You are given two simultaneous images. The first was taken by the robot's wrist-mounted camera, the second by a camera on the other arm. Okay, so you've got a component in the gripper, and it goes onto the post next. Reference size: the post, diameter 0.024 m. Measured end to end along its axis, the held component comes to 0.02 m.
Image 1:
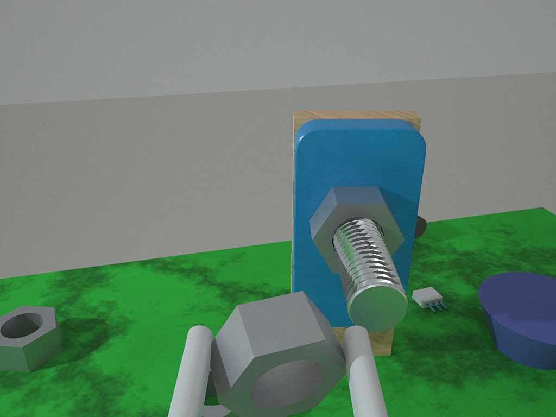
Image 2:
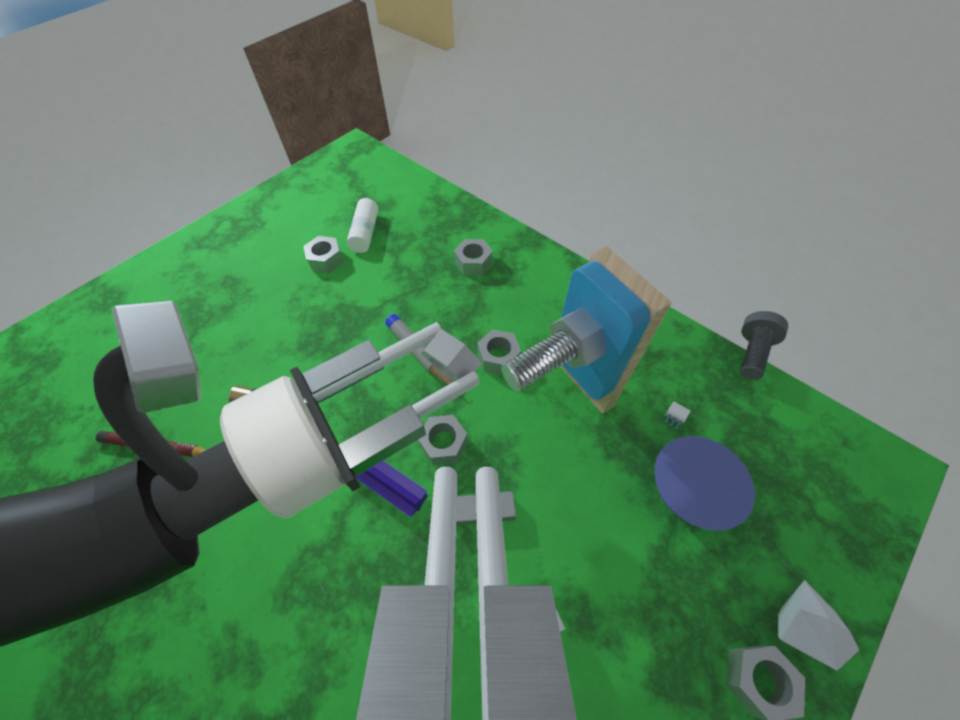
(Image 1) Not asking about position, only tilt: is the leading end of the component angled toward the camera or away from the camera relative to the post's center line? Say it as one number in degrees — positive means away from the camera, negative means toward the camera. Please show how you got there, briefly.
If it were straight, the component would be seen about 40° from end-on
It's seen about 55° from end-on
Its rear end leans 55 - 40 = 15° away from the camera, so its leading end points toward the camera
Final answer: -15

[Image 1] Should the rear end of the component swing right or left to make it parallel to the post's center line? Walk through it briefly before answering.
Leading end at (269, 334)
20 mm back along its center line: (287, 383)
If it were straight, that would be at (268, 377)
The difference has a component of 16.9 px right
At about 3.16 px/mm, that's 16.9 / 3.16 = 5.3 mm
Its rear end leans asin(5.3 / 20) = 15° that way, so its leading end points left
Final answer: Left

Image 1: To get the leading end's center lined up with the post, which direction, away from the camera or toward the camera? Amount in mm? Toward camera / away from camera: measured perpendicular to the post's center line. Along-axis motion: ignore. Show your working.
Image 1: leading end at (269, 334), post at (378, 309)
Image 2: leading end at (458, 347), post at (509, 378)
Let g be the gap along the axis, d the offset away from image 1's camera, and s the offset to the right in image 1
s ≈ -40.6 mm
In image 1 it looks -1.0 mm out along the axis: 0.63 g + 0.77 d + 0.13 s = -1.0
In image 2 it looks 21.4 mm out along the axis: 0.95 g + 0.27 d - 0.17 s = 21.4
Solving: g = 17.8 mm, d = -9.0 mm
Final answer: Away, 9.0 mm
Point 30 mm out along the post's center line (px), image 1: (394, 366)
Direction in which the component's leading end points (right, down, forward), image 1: [-0.30, -0.60, 0.74]
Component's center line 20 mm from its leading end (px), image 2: (442, 368)
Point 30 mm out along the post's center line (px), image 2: (475, 398)
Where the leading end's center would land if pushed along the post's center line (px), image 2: (478, 337)
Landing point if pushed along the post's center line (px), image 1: (269, 302)
